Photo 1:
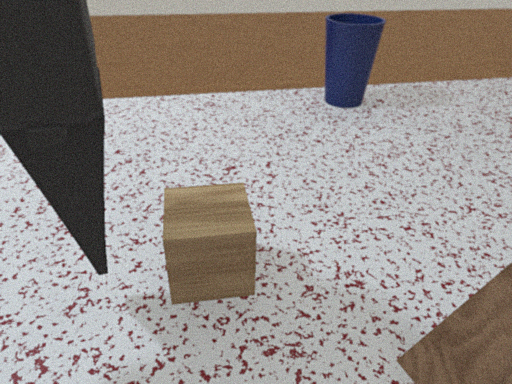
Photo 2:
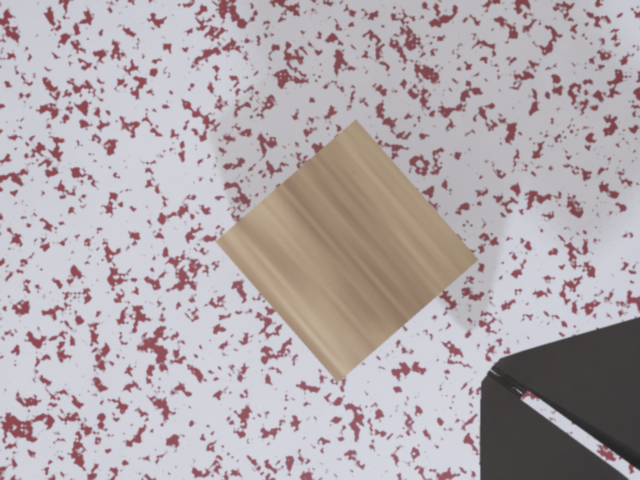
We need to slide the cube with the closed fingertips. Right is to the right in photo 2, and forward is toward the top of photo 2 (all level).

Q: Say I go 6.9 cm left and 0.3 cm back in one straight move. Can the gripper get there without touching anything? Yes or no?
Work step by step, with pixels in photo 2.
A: Path of the gripper's tip: (495, 373) to (272, 384)
Height above the table: 1.9 cm to 1.9 cm
After 4.6 cm, a finger hits the cube at (369, 353).
Answer: No
